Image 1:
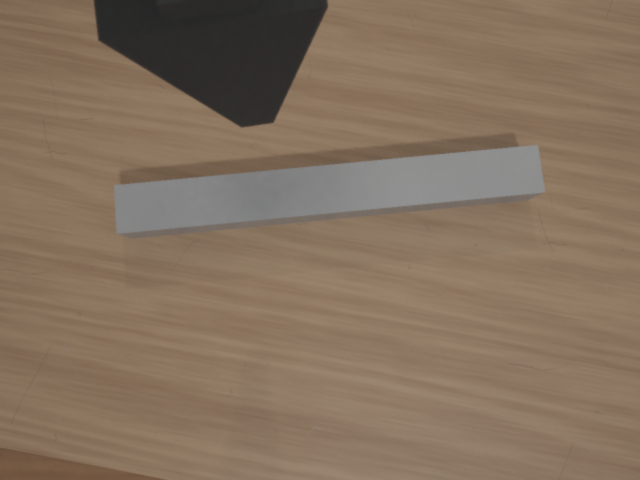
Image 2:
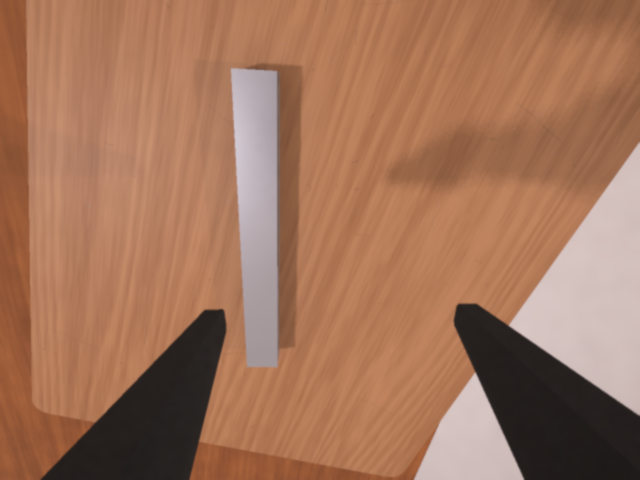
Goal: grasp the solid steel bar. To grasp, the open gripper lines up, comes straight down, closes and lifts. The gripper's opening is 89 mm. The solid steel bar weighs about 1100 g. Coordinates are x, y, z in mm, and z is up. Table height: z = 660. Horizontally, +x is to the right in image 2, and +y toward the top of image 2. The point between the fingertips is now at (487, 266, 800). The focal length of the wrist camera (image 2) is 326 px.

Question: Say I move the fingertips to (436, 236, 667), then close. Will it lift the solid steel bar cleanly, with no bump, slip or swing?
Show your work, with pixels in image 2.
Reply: Open fingertips: (204, 244) and (317, 242)
Their height above the table: 7 mm
Way in: clear.
The fingers overlap it by 16 mm from their tips.
Width at the pads: 27 mm
Once gripped, the pads press on it head-on.
Weight: about 1100 g
Center of mass: (261, 241), 3 mm horizontally from the middle of where it's gripped
The pads can hold that.
Answer: Yes

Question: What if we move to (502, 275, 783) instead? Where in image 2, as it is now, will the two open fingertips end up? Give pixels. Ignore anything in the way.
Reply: (268, 274) and (478, 270)

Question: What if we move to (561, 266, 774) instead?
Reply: (401, 280) and (590, 276)
